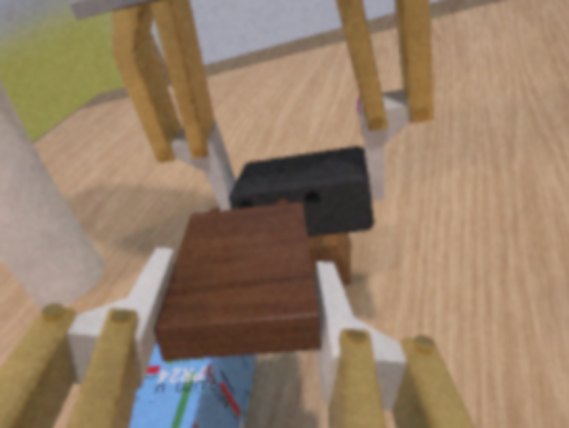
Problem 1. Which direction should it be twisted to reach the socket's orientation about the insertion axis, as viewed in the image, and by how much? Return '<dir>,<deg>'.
counterclockwise,5.3
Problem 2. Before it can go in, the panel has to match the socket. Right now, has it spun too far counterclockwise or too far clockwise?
clockwise
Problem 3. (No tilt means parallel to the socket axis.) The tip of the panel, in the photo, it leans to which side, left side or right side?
left
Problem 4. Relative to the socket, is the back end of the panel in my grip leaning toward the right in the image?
Yes
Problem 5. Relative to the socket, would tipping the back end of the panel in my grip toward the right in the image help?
No
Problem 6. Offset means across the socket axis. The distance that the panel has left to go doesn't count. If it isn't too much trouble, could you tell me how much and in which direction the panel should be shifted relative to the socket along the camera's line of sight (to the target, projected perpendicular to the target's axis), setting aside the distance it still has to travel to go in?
4 mm toward the camera
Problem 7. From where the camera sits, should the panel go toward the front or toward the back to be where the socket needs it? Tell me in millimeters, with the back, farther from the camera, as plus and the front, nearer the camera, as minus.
-4 mm
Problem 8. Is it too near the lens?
No
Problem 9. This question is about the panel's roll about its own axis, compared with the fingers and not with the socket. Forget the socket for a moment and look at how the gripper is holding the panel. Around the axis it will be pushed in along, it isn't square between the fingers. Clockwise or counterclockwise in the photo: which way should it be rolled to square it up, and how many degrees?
clockwise, 12.1 degrees
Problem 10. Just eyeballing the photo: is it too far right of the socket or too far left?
It's too far left.
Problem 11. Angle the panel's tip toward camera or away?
toward
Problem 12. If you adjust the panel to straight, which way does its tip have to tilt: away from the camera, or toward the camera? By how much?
Toward the camera, 4.6 degrees
